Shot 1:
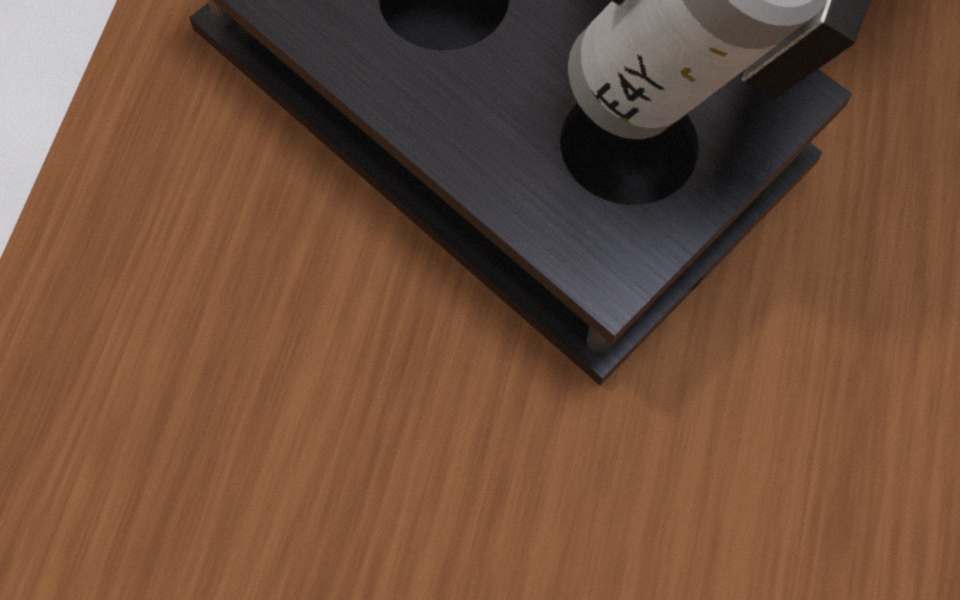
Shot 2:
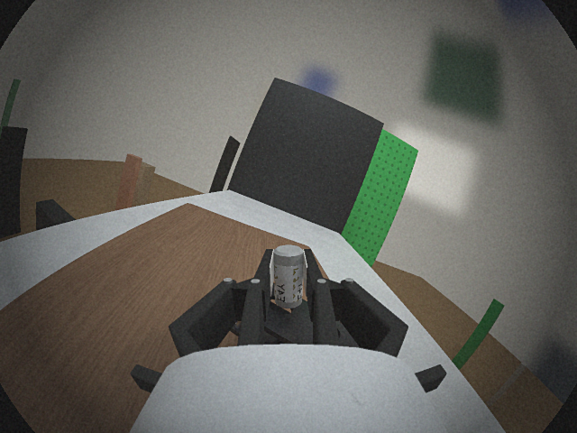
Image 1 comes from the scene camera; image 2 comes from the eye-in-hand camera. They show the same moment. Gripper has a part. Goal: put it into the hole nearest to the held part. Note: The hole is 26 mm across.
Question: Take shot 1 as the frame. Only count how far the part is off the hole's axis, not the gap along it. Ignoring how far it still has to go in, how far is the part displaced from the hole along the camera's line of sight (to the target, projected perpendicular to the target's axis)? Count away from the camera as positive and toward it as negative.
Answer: +6.7 mm
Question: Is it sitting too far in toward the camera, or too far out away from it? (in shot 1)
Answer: Too far out away from it
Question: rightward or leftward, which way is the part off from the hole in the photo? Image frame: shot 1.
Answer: leftward
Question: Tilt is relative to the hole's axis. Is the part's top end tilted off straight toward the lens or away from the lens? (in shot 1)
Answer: Toward the lens, 3 degrees.
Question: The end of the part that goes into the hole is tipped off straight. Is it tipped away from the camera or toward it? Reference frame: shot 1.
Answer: away
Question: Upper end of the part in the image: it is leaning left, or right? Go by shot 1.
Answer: right
